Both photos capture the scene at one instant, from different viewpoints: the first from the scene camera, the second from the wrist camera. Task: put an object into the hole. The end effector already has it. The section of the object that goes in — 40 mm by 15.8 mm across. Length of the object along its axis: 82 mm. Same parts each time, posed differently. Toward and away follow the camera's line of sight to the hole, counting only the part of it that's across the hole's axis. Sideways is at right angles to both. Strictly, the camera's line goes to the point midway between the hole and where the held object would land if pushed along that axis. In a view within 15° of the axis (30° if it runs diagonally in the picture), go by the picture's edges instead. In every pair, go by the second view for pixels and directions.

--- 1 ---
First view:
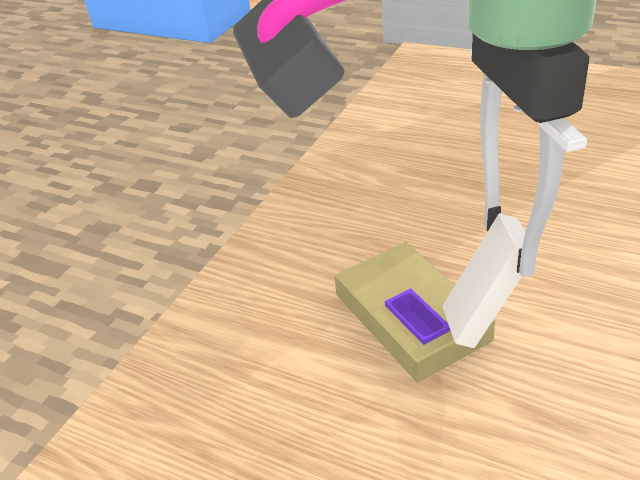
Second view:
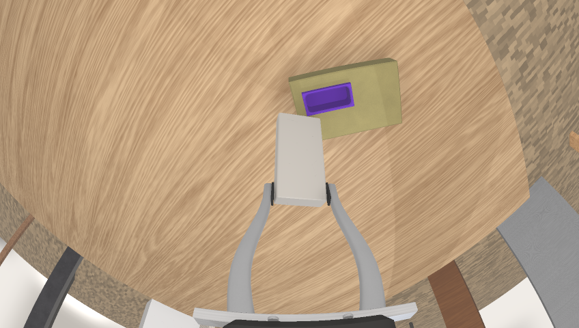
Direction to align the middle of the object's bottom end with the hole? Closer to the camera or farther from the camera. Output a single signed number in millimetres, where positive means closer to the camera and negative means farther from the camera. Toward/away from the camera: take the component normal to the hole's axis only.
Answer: 8.5

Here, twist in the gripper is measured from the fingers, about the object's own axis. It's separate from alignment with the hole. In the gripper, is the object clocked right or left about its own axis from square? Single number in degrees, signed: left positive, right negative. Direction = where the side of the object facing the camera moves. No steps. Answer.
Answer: -11

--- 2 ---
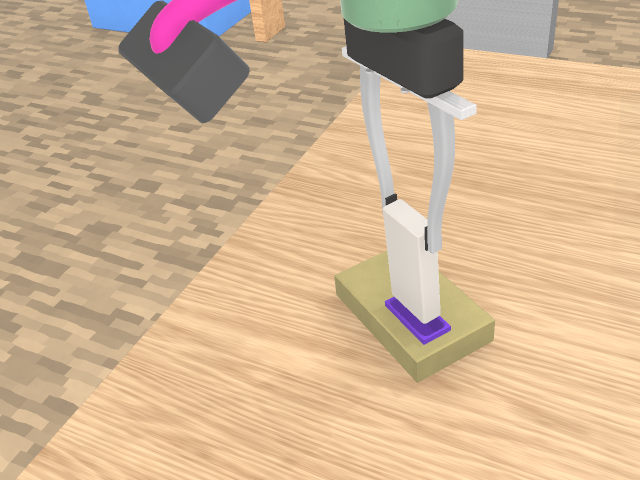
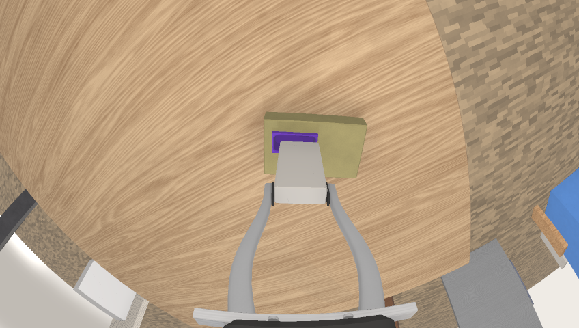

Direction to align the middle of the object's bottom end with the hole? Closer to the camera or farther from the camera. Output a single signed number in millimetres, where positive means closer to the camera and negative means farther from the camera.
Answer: 3.1

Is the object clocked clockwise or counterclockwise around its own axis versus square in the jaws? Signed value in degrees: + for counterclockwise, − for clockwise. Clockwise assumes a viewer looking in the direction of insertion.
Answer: 0

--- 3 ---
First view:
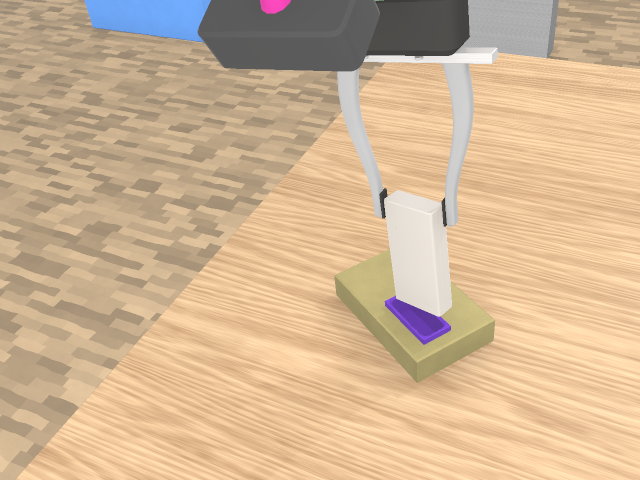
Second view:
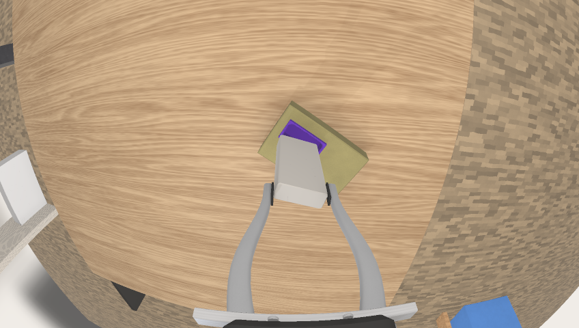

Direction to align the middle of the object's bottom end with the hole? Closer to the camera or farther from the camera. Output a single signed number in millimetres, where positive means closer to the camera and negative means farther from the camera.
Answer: 1.3

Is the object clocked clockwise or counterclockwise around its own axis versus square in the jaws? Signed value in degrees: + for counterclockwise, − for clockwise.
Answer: -16

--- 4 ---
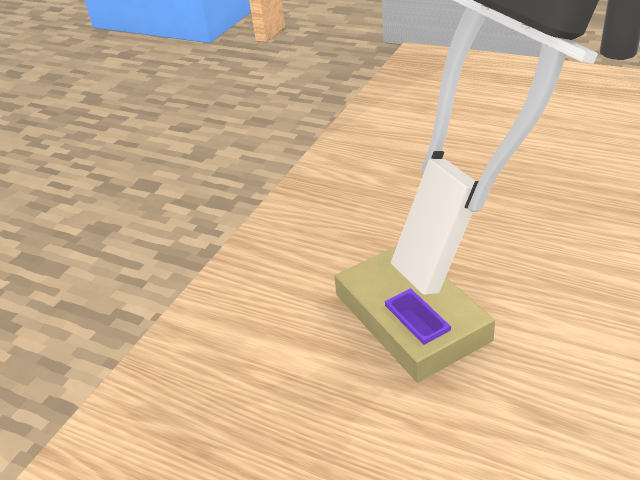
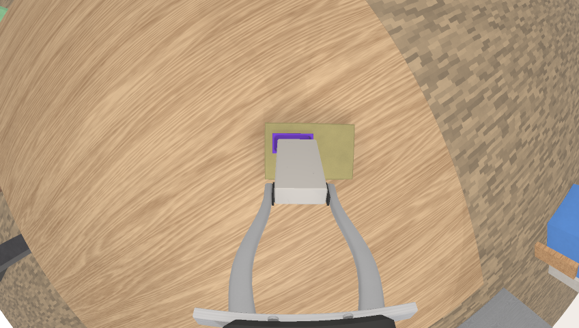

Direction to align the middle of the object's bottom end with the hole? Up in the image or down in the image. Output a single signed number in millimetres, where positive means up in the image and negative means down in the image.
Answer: -0.1

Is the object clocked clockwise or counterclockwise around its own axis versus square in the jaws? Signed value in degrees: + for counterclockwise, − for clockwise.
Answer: 0

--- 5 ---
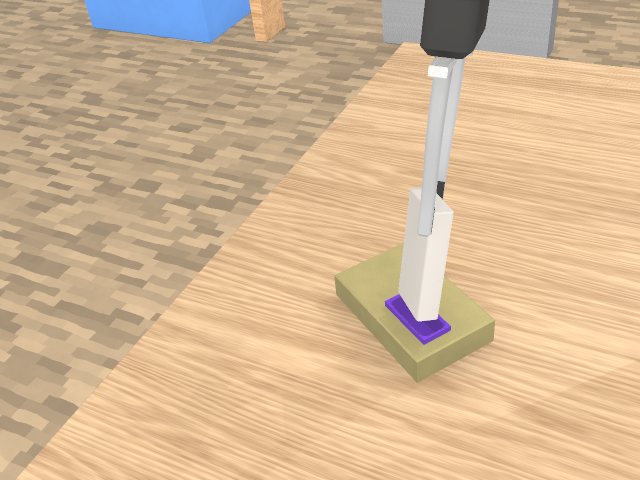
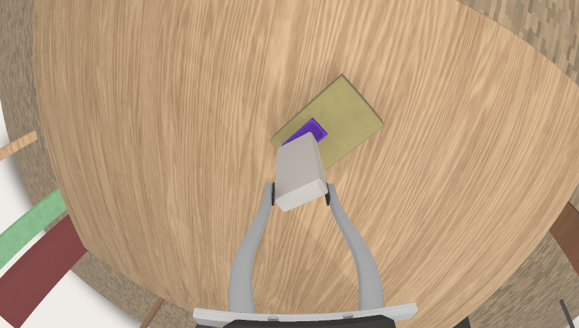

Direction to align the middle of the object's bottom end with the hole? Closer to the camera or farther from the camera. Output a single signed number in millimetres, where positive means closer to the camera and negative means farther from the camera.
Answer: 2.8

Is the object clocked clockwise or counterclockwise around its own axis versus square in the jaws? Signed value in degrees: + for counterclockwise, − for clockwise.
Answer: 31

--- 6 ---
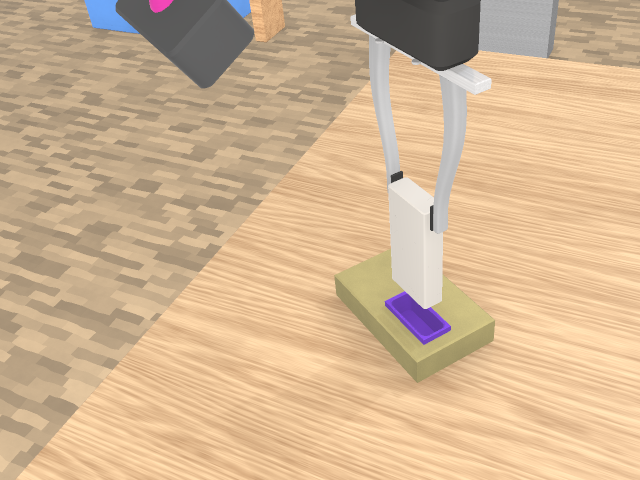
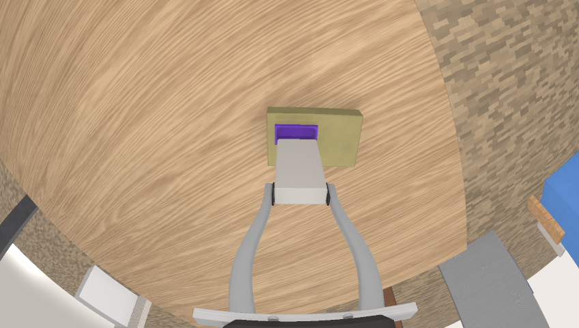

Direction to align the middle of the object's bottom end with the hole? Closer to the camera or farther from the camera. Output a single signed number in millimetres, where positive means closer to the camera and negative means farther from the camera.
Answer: 0.0

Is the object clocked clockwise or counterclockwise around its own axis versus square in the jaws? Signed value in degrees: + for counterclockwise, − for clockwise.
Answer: 0
